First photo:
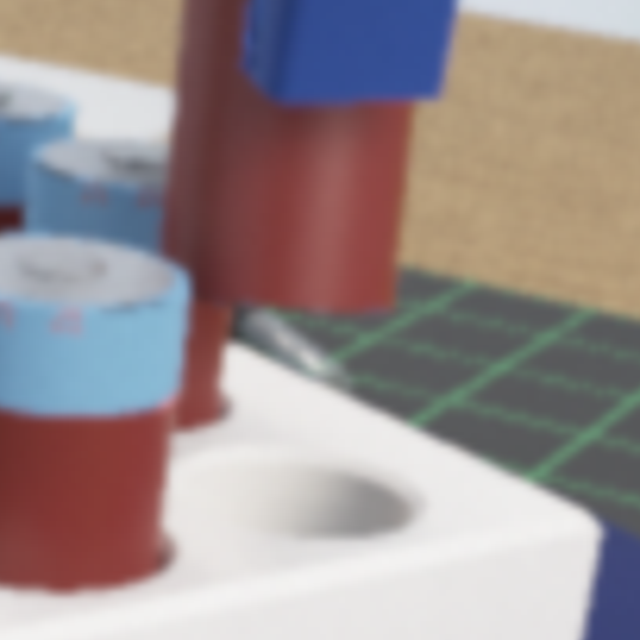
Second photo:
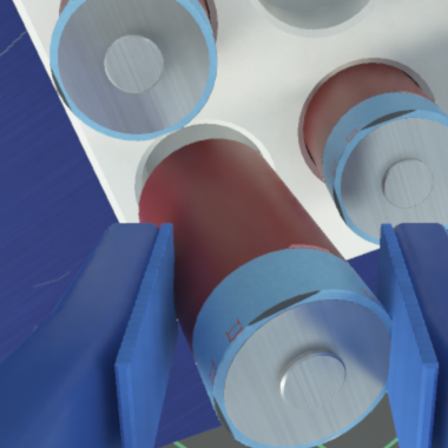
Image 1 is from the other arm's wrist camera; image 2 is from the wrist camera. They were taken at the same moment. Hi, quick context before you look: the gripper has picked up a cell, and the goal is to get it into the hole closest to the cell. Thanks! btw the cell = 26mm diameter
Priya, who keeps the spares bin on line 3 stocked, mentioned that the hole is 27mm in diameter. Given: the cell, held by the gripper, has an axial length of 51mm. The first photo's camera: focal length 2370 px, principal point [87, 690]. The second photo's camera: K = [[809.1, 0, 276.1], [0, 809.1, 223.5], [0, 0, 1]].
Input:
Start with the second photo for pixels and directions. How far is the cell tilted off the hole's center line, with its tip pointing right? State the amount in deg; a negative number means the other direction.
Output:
-11.7
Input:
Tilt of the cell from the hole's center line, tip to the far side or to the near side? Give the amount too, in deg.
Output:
near side, 4.9°
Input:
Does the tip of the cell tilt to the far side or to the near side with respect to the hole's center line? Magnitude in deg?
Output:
near side, 4.9°
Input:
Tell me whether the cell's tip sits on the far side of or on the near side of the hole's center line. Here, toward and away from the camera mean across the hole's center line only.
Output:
near side
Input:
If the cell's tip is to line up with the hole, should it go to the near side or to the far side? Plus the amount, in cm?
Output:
far side, 0.59 cm
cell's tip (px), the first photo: [273, 302]
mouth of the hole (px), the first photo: [298, 490]
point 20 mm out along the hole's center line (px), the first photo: [320, 321]
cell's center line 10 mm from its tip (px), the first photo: [283, 209]
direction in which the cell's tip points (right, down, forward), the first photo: [-0.09, 0.97, 0.22]
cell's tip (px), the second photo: [209, 204]
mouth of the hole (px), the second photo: [206, 187]
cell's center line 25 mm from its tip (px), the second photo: [251, 276]
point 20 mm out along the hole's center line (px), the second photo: [211, 228]
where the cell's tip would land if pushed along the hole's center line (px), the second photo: [204, 160]
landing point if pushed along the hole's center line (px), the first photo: [251, 493]
